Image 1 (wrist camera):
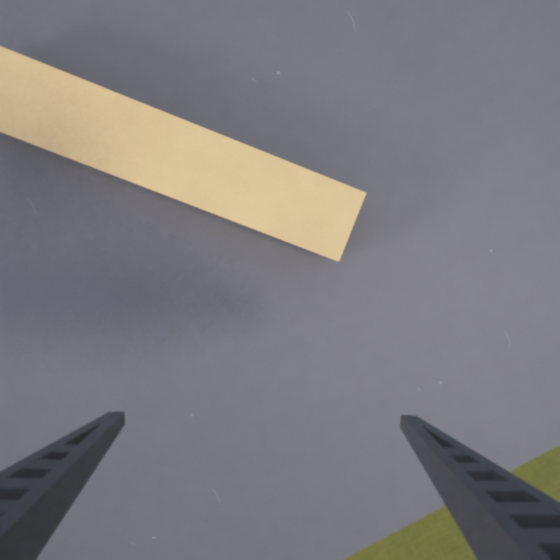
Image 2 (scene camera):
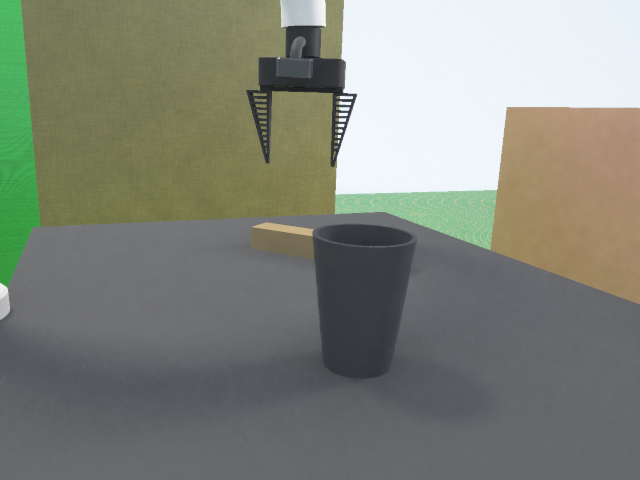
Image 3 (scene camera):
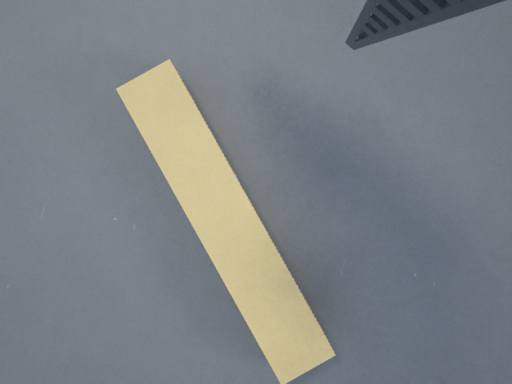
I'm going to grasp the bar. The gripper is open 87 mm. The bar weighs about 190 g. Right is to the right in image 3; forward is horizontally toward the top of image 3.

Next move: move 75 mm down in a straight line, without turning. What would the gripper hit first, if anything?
Nothing
